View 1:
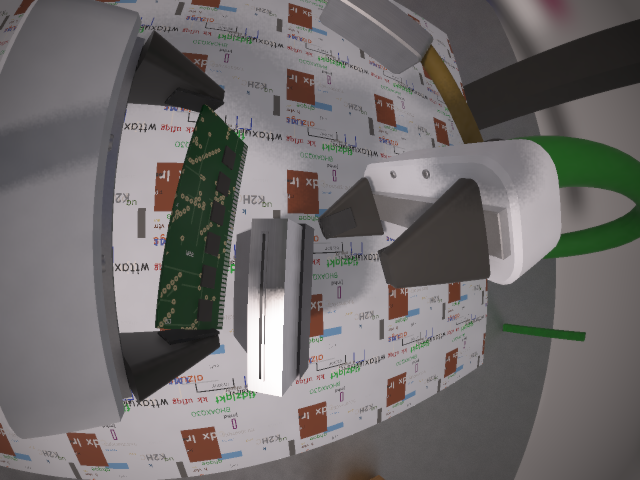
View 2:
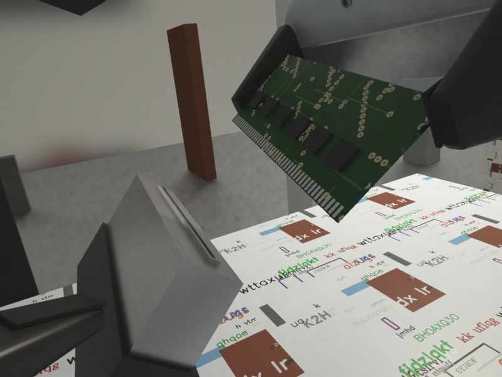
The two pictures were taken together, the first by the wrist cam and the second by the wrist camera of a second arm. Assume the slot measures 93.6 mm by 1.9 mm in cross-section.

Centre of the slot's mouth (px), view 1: (260, 309)
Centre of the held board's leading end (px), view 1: (232, 230)
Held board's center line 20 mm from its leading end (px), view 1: (206, 216)
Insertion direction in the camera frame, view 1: [0.19, 0.09, 0.98]
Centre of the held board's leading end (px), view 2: (269, 156)
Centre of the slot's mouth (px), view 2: (182, 214)
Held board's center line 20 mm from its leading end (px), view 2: (307, 113)
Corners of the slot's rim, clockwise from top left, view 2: (162, 187), (165, 188), (214, 256), (210, 254)
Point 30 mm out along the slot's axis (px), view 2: (215, 158)
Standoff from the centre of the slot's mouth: 40.5 mm
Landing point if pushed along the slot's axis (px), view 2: (211, 254)
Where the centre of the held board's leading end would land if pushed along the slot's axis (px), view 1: (264, 238)
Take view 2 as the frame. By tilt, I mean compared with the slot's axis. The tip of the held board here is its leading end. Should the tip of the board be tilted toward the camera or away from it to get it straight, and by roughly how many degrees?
Toward the camera, 6°
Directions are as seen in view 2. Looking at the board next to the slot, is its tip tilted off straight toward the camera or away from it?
Its tip is tilted off away from the camera.
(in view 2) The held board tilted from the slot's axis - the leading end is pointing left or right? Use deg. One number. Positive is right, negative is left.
-10
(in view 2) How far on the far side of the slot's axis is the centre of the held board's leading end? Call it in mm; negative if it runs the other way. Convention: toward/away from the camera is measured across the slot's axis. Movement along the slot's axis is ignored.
-39.8
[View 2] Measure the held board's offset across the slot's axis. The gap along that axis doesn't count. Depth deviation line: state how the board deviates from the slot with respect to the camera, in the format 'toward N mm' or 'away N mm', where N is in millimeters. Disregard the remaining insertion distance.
toward 39.8 mm
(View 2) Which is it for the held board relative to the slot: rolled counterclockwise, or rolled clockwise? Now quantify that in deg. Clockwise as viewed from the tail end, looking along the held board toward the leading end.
2 degrees counterclockwise
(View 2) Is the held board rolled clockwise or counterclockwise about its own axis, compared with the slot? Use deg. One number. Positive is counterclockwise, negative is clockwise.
2
